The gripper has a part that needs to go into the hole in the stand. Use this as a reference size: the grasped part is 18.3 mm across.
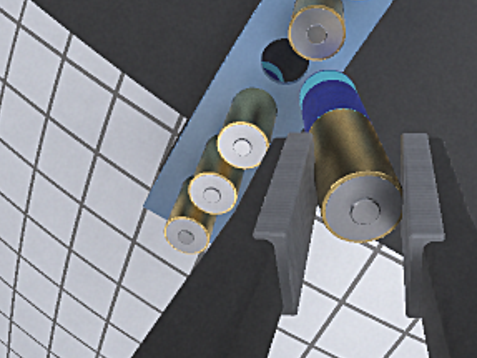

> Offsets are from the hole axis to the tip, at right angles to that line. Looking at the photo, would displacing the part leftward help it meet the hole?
Yes
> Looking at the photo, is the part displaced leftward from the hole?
No
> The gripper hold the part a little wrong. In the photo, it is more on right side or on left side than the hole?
Right side
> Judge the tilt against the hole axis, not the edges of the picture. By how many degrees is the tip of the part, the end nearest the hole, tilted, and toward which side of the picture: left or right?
6.4° to the left
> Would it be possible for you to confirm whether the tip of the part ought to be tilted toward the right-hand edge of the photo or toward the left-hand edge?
It ought to be tilted toward the right-hand edge.
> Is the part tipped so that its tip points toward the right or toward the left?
Its tip points toward the left.
